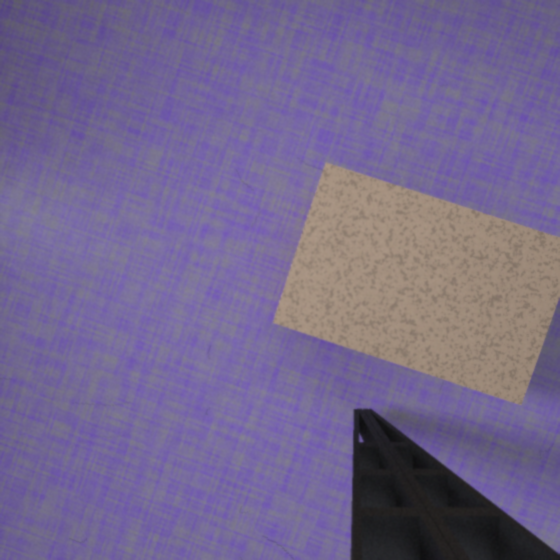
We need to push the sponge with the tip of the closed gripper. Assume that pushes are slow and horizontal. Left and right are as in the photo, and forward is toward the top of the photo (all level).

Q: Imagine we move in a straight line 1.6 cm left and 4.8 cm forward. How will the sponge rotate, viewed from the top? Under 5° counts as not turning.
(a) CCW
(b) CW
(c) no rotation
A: b

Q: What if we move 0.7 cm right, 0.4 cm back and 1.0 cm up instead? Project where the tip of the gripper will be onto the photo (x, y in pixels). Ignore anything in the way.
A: (386, 441)
